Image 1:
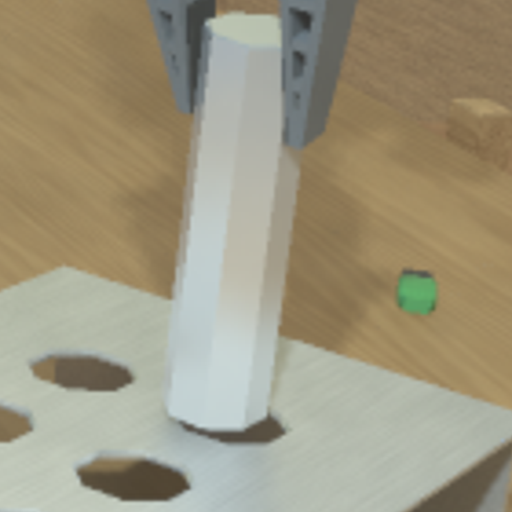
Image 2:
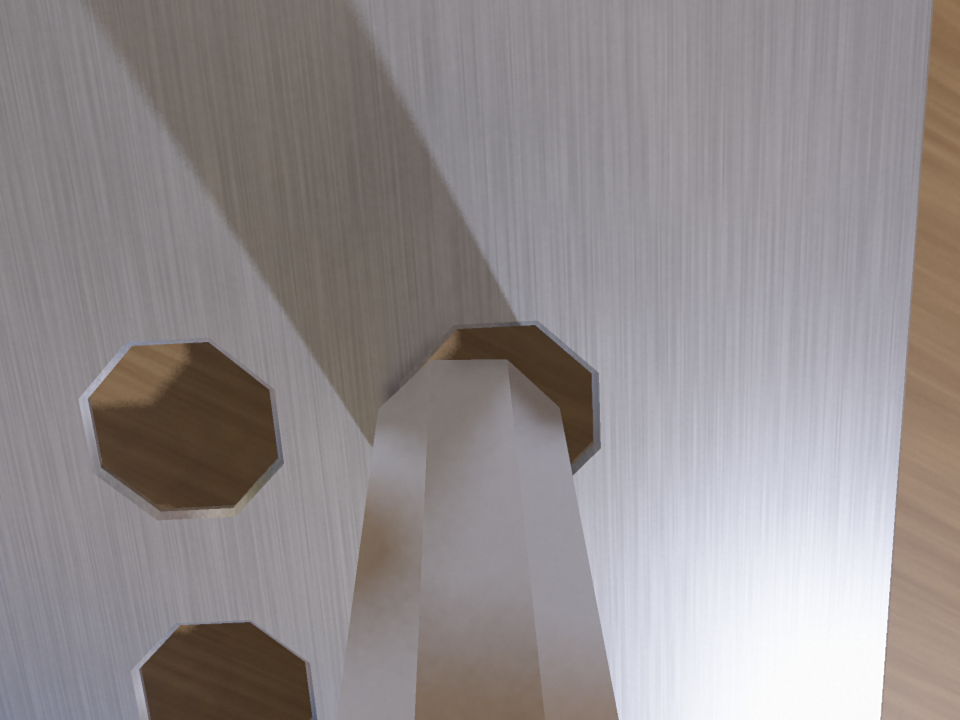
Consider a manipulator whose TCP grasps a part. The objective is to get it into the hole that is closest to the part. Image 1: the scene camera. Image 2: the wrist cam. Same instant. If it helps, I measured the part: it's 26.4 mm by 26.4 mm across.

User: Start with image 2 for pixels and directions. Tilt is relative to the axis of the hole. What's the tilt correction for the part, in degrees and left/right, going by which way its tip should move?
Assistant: 2° right

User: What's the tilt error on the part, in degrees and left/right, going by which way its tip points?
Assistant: 2° left

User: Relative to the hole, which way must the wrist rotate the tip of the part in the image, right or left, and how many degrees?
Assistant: Right, 2 degrees

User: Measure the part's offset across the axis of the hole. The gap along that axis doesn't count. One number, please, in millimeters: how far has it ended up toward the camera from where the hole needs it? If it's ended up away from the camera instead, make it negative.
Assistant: -2.8 mm

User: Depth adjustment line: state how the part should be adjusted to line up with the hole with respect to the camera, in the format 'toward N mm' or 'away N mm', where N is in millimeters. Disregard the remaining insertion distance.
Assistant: toward 2.8 mm

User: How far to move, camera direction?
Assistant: 2.8 mm toward the camera.

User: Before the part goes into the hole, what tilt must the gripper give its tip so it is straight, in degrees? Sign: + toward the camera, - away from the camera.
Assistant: -3°

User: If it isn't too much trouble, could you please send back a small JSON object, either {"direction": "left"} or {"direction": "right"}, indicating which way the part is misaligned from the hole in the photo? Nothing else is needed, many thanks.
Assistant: {"direction": "left"}

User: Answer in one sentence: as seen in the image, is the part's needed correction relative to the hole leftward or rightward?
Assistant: Its needed correction is rightward.
